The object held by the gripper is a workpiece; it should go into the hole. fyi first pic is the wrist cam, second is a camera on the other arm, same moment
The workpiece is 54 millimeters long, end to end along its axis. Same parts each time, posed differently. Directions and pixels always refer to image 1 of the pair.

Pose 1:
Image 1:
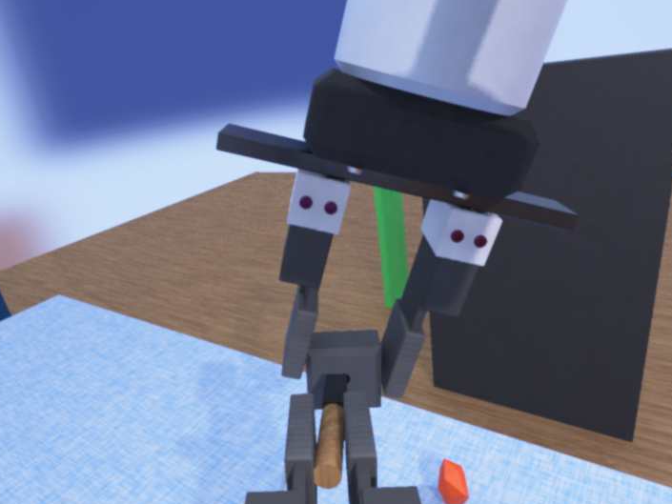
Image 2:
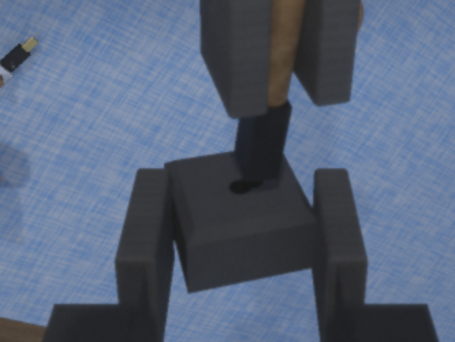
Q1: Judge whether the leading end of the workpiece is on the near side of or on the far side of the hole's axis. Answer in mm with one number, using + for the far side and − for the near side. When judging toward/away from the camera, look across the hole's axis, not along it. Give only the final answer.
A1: -1.9

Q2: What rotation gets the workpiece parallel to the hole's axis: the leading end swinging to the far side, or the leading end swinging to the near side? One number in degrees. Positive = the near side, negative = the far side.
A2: 5

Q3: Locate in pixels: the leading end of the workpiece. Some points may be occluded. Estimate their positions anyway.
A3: (337, 379)

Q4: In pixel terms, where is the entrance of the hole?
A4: (343, 379)

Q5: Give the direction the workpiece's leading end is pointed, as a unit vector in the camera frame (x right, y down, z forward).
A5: [0.09, -0.28, 0.95]

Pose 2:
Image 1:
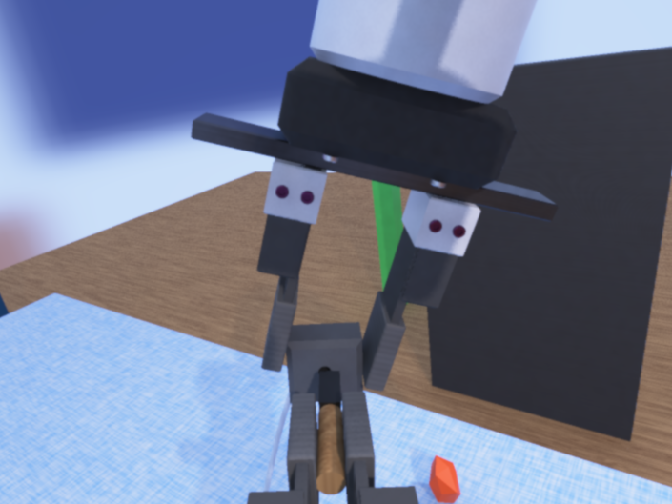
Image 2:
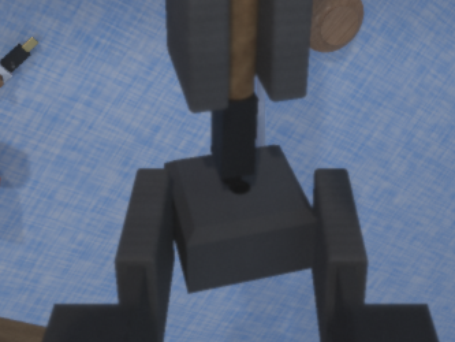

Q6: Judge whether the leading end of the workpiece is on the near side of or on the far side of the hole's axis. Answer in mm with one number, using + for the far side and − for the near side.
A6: -0.2

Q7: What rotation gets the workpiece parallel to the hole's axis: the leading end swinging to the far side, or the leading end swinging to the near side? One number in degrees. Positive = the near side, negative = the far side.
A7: 1

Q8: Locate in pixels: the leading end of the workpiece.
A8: (330, 375)

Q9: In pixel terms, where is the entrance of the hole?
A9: (324, 371)

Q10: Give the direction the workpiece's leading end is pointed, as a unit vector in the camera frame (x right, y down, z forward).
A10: [0.02, -0.35, 0.93]
